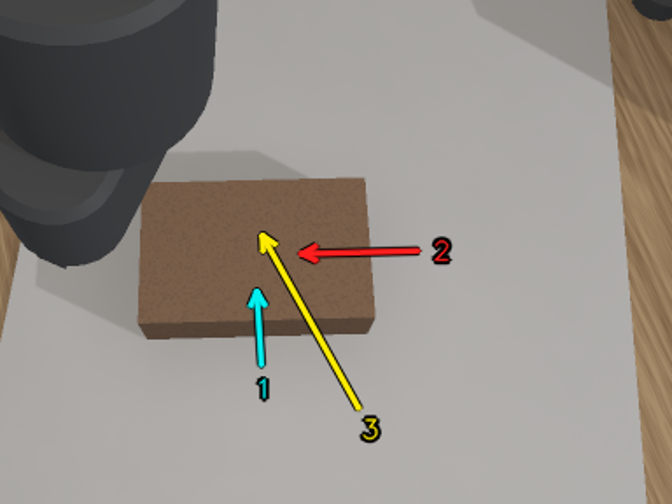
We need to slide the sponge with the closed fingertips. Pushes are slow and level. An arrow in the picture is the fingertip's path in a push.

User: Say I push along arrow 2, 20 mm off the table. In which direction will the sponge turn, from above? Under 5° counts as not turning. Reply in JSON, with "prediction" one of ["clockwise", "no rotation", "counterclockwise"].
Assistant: {"prediction": "no rotation"}
